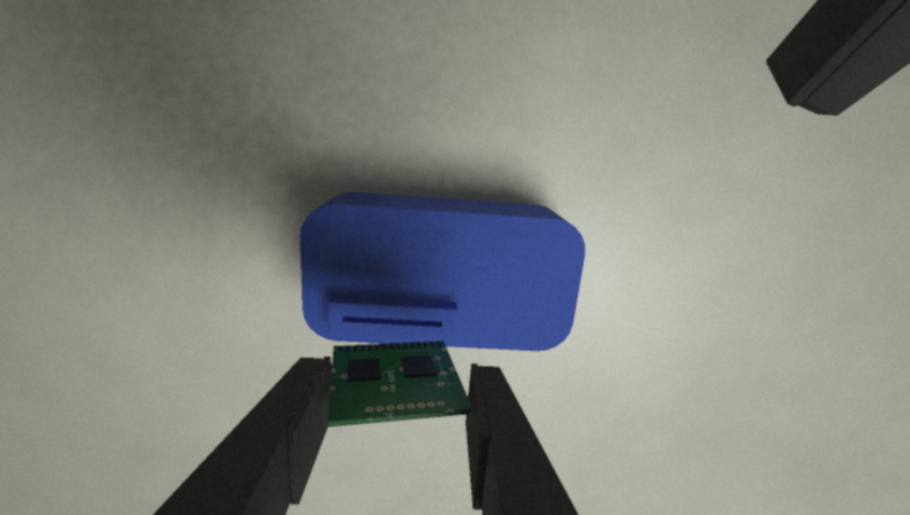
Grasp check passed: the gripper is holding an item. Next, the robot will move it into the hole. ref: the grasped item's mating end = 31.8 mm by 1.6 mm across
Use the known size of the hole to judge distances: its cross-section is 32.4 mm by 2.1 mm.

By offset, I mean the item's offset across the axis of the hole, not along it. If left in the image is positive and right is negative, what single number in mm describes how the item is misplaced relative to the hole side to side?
-1 mm
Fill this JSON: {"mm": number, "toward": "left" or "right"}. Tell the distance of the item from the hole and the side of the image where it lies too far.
{"mm": 1, "toward": "right"}
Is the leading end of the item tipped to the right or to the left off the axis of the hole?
Left
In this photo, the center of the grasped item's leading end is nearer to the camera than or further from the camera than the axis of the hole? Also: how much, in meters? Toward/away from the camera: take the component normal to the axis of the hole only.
0.000 m
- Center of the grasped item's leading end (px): (390, 345)
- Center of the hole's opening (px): (392, 321)
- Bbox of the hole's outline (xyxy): [342, 316, 442, 327]
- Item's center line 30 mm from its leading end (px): (401, 409)
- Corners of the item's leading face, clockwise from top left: (333, 345), (443, 340), (443, 345), (333, 350)
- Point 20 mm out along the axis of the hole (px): (384, 353)
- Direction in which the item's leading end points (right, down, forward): [-0.23, -0.29, 0.93]
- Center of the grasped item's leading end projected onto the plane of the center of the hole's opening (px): (395, 322)
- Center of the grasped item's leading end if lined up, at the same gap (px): (386, 344)
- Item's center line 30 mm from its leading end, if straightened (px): (374, 411)
